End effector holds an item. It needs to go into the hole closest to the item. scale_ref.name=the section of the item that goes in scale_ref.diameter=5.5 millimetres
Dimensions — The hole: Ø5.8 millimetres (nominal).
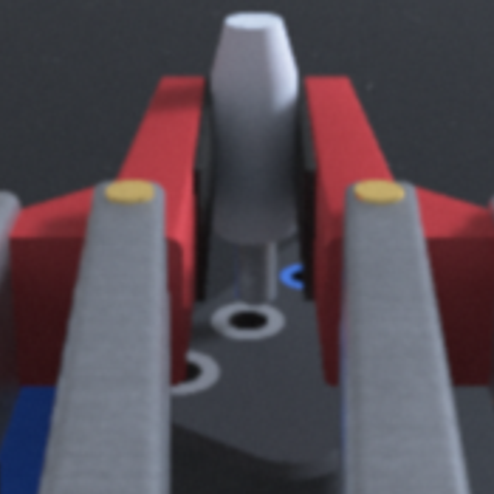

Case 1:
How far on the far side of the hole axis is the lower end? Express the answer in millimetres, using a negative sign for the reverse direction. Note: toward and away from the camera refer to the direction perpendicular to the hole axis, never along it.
0.0
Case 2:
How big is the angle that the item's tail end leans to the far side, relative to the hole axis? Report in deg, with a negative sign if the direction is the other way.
-0.6
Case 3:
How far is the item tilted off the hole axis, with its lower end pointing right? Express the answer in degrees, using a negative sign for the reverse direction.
0.6
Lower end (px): (255, 299)
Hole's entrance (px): (247, 320)
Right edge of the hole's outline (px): (268, 320)
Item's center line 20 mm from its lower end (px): (254, 164)
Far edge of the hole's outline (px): (248, 310)
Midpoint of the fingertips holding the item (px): (254, 133)
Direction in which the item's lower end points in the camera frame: [0.01, 0.94, 0.33]
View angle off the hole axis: 60.6 deg
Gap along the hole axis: 3.2 mm
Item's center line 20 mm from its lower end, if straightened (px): (256, 164)
